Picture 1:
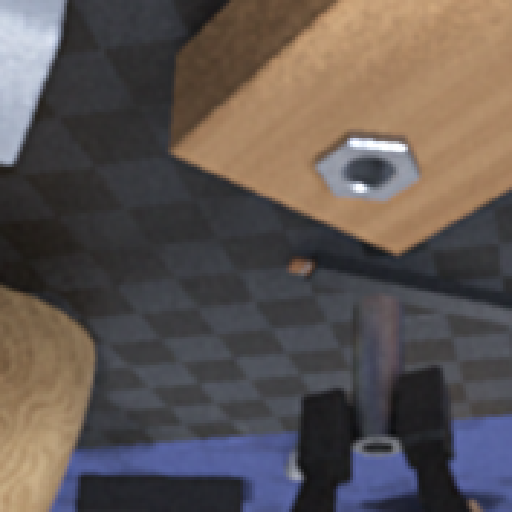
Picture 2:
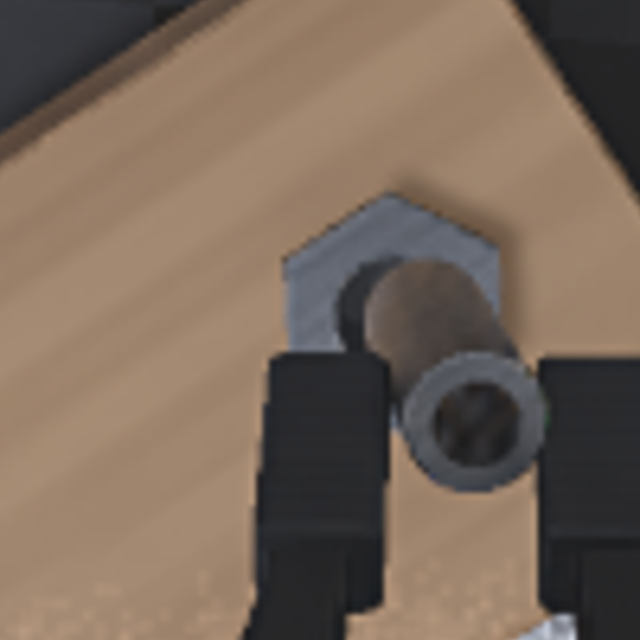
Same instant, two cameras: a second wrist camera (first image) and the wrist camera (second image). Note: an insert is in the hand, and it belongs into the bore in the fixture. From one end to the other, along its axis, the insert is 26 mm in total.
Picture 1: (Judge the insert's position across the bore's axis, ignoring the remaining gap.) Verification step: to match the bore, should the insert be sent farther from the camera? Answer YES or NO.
NO

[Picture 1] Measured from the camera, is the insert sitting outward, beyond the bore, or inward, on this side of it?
Outward

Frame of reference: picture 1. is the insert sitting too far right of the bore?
yes

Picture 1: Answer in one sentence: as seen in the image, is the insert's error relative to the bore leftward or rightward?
Its error is rightward.
